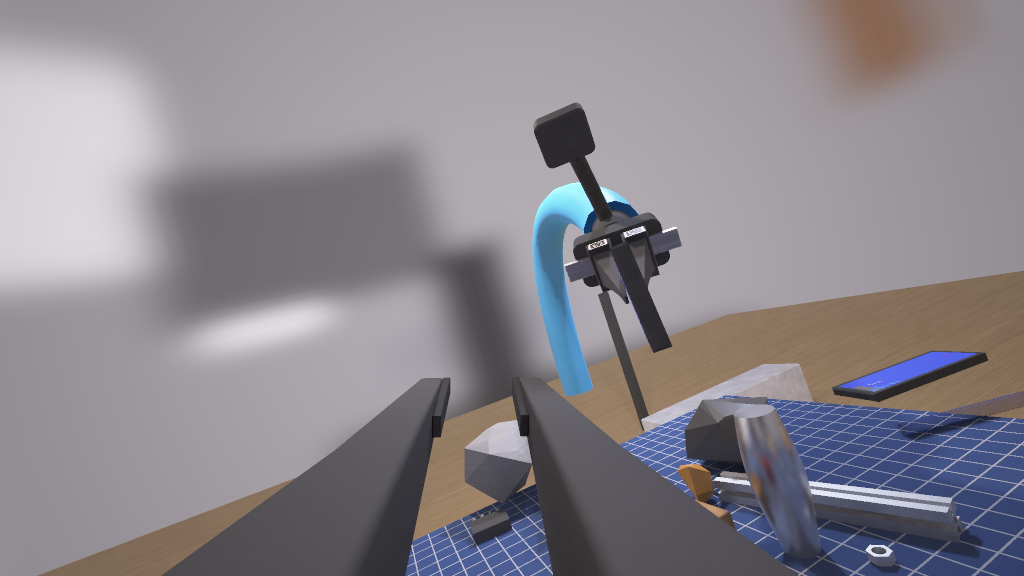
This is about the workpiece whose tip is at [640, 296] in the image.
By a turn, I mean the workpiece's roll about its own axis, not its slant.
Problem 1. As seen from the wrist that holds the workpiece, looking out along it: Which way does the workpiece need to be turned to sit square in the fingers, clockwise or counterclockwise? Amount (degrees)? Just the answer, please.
Counterclockwise, 4.1 degrees
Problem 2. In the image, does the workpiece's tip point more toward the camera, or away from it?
Toward
